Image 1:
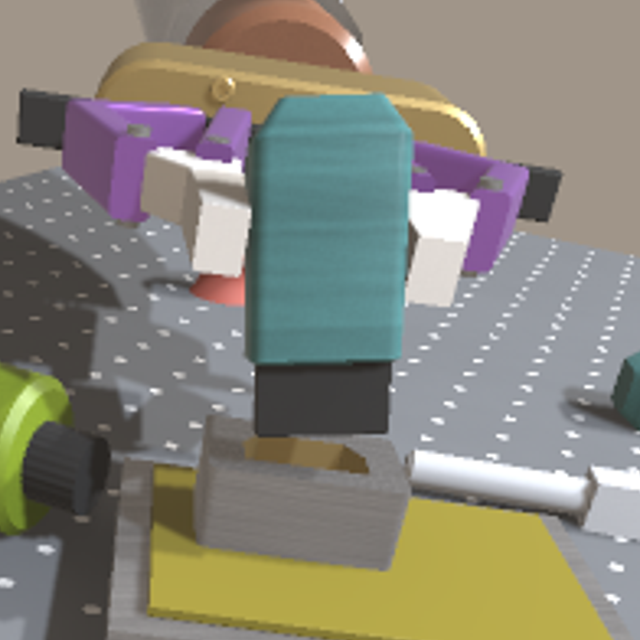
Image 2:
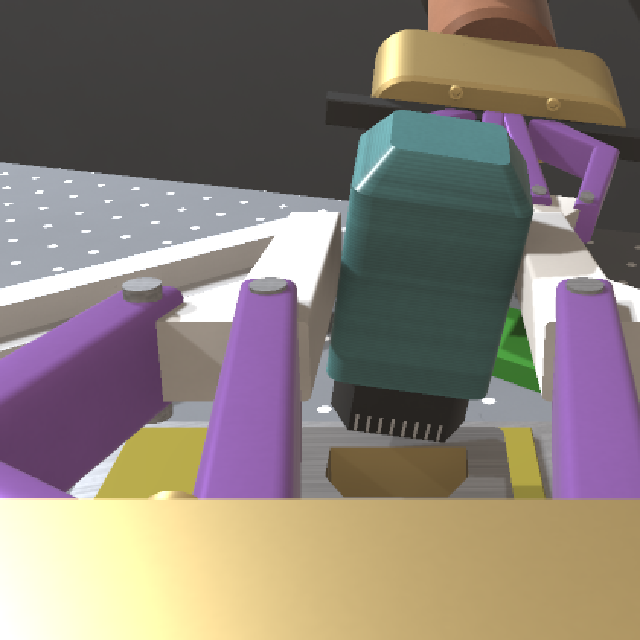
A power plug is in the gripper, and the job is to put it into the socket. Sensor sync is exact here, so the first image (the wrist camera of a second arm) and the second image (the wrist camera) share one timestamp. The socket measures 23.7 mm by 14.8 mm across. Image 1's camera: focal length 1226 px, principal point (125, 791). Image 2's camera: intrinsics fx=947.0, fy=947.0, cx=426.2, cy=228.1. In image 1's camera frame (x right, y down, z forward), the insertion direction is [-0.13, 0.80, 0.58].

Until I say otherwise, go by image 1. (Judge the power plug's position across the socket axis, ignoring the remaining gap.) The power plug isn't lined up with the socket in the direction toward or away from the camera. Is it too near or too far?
Too near
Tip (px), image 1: (317, 431)
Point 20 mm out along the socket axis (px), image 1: (328, 345)
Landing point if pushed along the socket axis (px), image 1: (309, 468)
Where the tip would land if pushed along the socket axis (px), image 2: (398, 444)
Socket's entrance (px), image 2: (397, 471)

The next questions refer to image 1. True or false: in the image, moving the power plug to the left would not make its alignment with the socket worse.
True

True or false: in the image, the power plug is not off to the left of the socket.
True
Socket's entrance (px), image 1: (305, 452)
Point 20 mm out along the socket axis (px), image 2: (395, 362)
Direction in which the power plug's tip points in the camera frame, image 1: [0.03, 0.92, 0.39]
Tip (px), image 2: (397, 408)
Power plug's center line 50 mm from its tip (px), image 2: (447, 152)

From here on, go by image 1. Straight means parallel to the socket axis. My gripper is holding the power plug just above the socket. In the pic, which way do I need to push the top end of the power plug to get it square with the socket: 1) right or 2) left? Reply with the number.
1

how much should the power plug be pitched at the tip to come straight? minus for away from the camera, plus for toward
-12°
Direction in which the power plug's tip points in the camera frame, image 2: [-0.16, 0.84, 0.52]

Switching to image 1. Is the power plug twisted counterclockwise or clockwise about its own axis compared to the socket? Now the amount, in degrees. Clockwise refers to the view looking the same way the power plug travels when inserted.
0°

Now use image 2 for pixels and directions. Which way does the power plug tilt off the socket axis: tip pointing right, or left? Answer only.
Left

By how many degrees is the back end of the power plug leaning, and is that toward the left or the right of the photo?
9°, toward the right.

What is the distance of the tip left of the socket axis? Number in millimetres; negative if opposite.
-0.3
